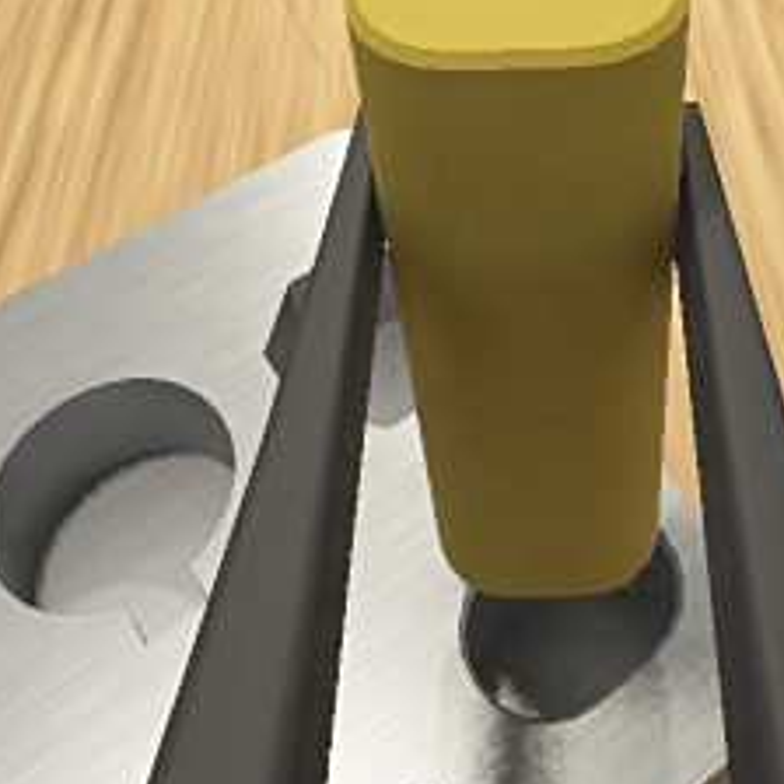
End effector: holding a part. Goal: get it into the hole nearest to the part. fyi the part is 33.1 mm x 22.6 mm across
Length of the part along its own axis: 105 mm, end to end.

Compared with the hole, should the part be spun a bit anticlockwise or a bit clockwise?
anticlockwise

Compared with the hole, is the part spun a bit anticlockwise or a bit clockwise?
clockwise

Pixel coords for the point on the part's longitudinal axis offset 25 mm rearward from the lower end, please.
(543, 432)

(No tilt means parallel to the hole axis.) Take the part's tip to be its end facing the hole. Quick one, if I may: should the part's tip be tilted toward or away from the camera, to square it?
Away

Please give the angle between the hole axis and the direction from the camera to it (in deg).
21

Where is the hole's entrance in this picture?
(573, 604)

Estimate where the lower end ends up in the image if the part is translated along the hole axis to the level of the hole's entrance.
(547, 569)

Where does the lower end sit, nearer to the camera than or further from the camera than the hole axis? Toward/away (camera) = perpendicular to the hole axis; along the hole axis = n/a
Further

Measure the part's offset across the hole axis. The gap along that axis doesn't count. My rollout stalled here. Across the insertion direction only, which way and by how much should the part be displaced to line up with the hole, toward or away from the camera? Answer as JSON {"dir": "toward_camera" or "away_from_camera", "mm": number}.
{"dir": "toward_camera", "mm": 5}

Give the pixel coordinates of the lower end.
(548, 522)

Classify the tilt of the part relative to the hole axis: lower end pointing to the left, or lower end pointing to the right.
Right

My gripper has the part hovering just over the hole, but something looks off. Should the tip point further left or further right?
Further left.
